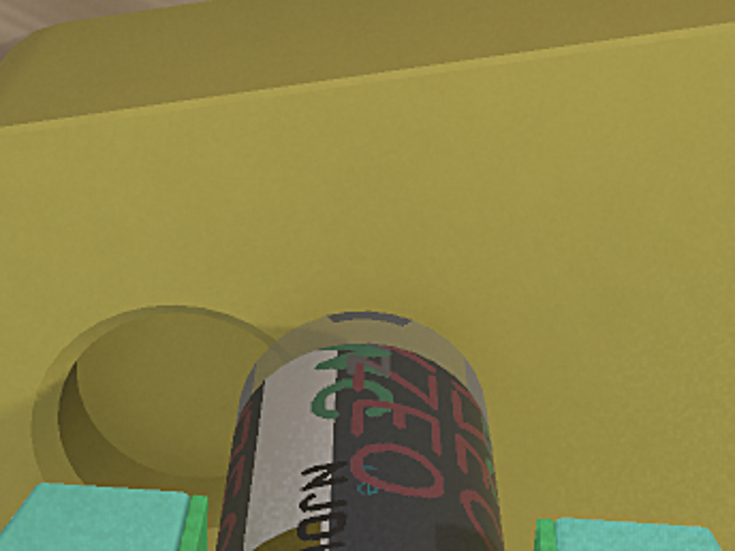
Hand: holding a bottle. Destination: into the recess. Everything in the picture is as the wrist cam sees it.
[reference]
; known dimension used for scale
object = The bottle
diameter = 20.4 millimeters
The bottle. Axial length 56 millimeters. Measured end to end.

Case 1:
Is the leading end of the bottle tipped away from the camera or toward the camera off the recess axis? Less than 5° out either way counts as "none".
none

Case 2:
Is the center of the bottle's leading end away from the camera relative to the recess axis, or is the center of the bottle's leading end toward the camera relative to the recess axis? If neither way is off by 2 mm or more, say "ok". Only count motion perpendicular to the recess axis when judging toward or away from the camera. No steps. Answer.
Toward

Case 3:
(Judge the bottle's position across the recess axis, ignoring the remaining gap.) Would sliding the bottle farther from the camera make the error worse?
No

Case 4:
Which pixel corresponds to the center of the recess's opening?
(179, 437)

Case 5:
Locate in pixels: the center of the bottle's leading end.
(362, 406)

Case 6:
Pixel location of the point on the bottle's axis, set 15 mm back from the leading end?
(360, 532)

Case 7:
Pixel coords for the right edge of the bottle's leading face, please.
(459, 418)

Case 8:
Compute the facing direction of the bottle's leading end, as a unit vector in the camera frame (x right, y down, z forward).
[-0.01, -0.27, 0.96]

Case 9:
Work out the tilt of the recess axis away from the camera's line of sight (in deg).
37°

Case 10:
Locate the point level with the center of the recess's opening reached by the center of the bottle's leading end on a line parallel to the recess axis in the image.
(363, 385)

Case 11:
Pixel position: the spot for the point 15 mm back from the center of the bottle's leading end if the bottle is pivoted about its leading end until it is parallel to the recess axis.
(356, 530)
